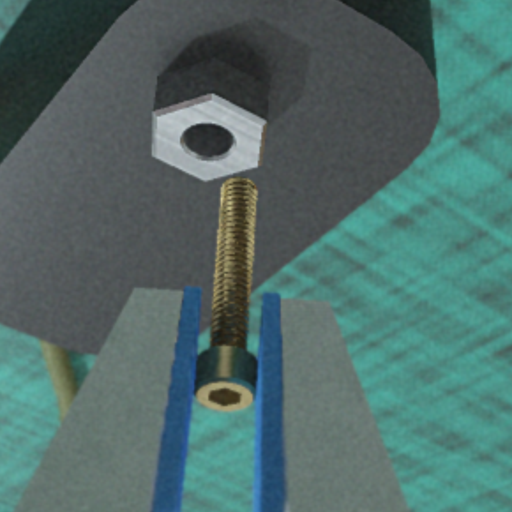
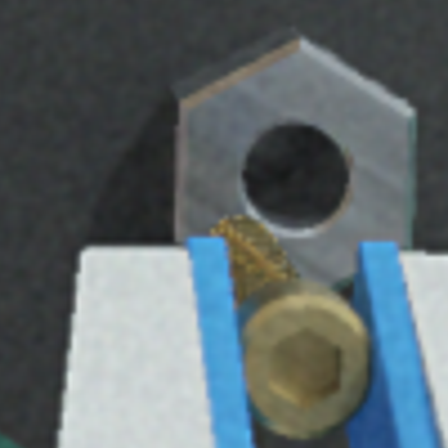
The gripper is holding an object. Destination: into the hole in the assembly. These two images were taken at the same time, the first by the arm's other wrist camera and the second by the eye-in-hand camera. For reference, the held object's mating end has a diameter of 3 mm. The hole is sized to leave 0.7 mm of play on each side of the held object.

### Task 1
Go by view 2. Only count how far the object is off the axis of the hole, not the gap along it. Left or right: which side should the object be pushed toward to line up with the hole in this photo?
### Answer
right
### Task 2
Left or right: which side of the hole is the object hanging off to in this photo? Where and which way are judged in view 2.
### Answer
left
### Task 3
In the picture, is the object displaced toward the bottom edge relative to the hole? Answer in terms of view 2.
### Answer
Yes
